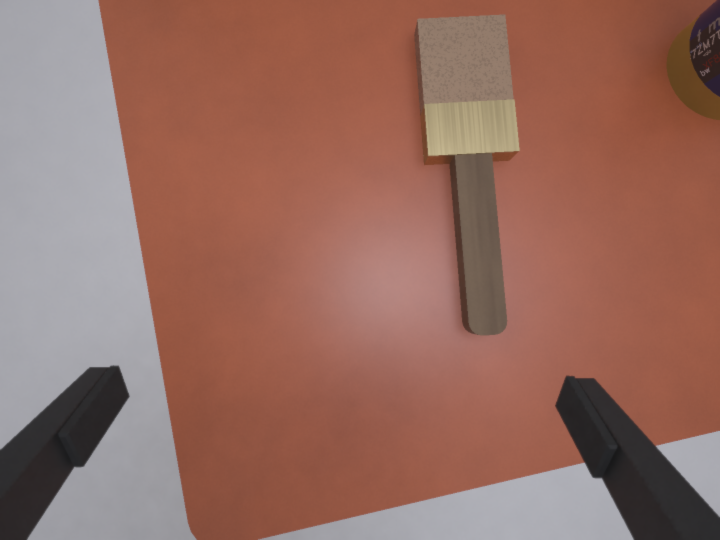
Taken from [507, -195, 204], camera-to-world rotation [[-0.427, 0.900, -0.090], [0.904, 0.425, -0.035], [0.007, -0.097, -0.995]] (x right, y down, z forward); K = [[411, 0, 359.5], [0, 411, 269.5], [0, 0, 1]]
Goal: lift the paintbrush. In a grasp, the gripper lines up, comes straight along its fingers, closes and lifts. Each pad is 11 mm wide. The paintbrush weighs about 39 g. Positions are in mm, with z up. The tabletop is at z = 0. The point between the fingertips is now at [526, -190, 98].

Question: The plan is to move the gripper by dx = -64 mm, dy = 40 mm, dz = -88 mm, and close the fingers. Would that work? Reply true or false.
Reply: true

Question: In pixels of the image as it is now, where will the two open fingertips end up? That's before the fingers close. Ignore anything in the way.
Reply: [368, 260] and [597, 266]

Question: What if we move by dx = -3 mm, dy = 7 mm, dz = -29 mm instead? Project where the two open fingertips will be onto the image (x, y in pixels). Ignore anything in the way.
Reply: [202, 364] and [539, 372]

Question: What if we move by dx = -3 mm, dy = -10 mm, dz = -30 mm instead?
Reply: [152, 343] and [488, 351]

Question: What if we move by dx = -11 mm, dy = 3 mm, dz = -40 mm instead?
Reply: [212, 335] and [522, 342]
